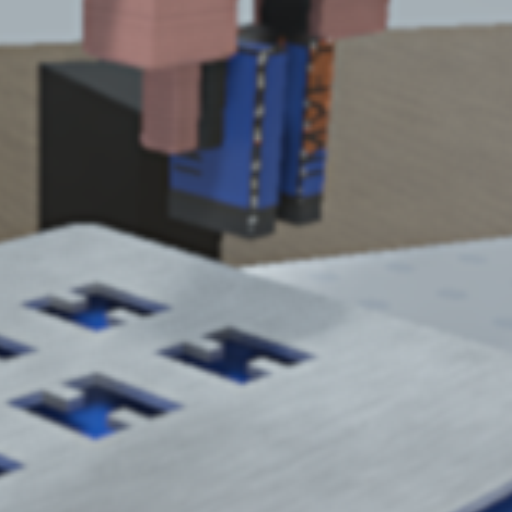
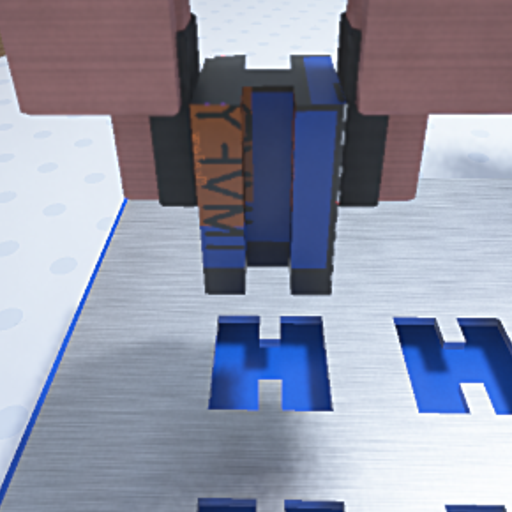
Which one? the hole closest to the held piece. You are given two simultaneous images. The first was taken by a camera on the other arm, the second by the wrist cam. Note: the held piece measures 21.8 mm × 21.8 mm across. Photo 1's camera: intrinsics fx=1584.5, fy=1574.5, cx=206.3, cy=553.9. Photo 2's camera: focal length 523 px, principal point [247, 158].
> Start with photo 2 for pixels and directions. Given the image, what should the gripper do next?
It's lined up and straight, so guide it straight in.

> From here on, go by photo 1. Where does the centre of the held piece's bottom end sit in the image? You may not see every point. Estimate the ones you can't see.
[245, 218]

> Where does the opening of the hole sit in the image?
[235, 354]

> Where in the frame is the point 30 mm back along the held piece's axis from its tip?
[254, 66]

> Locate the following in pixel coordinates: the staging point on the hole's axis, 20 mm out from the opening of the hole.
[240, 262]

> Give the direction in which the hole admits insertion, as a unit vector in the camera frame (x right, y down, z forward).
[-0.05, 0.89, 0.46]

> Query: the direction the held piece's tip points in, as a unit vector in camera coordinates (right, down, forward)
[-0.05, 0.88, 0.46]

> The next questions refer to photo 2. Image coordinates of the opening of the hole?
[270, 358]

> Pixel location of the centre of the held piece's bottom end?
[267, 254]

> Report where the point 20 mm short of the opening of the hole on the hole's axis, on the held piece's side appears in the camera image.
[270, 290]

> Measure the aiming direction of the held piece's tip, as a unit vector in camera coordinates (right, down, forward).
[0.02, 0.87, 0.49]

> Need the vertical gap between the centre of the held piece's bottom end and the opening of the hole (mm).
29 mm

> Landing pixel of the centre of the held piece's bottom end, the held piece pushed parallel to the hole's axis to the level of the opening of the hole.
[268, 358]

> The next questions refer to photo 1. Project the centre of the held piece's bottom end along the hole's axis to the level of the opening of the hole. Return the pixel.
[237, 354]

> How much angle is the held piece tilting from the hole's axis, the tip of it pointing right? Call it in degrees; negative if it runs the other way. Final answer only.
0
